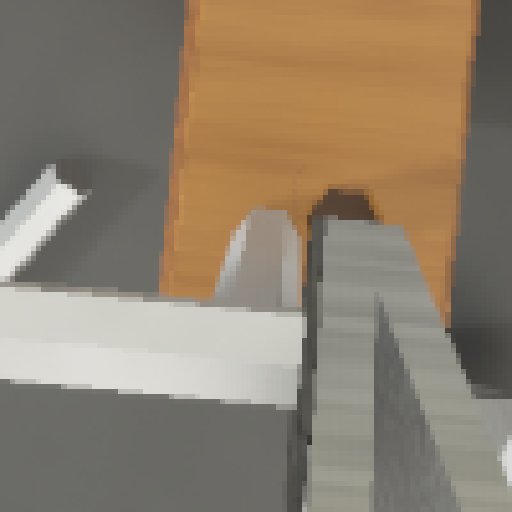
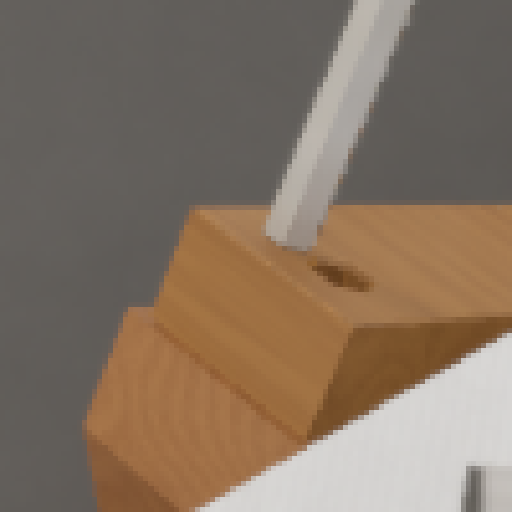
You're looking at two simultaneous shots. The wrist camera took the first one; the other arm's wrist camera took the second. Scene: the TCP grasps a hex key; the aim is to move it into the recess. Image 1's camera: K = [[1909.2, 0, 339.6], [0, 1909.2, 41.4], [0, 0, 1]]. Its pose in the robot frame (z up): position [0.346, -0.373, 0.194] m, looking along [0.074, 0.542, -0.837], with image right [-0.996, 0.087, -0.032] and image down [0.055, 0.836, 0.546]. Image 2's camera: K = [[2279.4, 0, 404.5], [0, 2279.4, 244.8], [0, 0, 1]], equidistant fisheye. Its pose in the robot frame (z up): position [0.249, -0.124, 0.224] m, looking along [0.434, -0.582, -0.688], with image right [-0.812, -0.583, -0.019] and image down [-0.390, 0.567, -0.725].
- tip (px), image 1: x=267, y=237
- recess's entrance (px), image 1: x=343, y=224
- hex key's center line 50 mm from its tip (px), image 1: x=254, y=315
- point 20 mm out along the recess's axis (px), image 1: x=349, y=250
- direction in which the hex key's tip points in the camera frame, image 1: [-0.02, 0.00, 1.00]
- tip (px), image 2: x=287, y=241
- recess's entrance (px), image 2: x=341, y=273
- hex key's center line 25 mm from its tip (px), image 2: x=372, y=33
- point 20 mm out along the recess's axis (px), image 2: x=410, y=108
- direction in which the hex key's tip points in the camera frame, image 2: [-0.37, 0.88, 0.30]
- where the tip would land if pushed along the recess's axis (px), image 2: x=287, y=242
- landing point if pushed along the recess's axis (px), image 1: x=267, y=237
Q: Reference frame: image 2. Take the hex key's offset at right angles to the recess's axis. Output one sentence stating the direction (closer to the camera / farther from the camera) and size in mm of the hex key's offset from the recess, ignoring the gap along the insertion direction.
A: The hex key is 2.6 mm farther from the camera.
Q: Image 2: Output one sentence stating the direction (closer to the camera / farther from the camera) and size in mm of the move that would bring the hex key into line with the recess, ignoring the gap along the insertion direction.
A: Move it 2.6 mm closer to the camera.
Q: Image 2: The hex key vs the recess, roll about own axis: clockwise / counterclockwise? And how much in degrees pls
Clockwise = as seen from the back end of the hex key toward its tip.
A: 0.0°
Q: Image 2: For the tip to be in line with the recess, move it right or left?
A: right
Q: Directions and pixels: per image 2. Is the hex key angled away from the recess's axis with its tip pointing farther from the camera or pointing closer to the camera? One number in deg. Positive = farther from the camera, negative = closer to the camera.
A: -0.7
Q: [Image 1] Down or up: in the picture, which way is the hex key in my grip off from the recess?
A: down
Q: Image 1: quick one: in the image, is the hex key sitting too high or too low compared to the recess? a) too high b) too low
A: b
